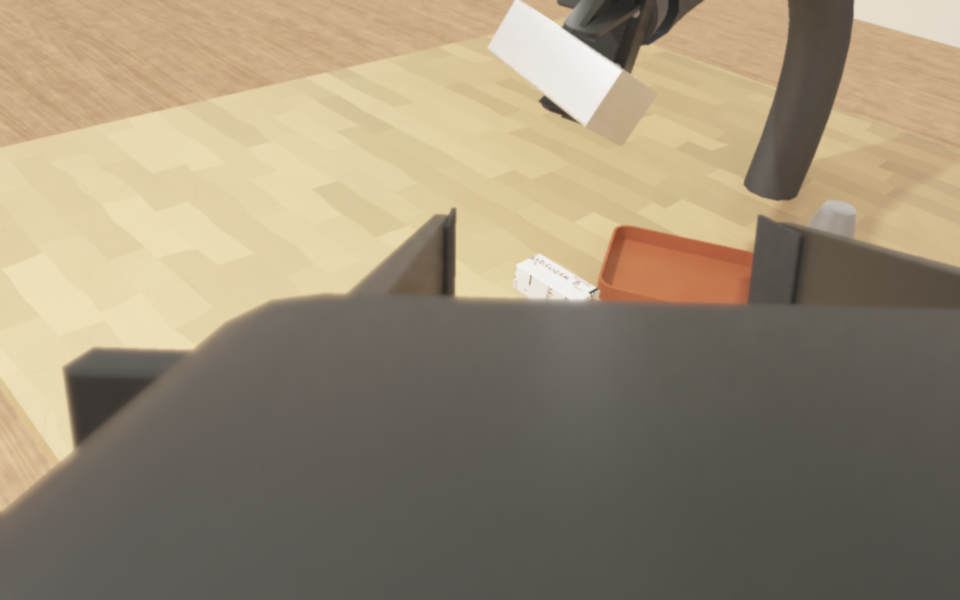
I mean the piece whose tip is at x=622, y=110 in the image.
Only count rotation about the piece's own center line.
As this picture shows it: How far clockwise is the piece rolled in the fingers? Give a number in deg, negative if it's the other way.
22

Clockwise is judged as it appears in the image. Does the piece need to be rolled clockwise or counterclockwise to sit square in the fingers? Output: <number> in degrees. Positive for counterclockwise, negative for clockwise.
22

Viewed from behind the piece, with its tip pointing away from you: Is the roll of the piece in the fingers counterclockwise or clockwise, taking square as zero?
counterclockwise

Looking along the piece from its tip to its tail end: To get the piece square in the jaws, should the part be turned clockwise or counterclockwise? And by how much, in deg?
22° counterclockwise
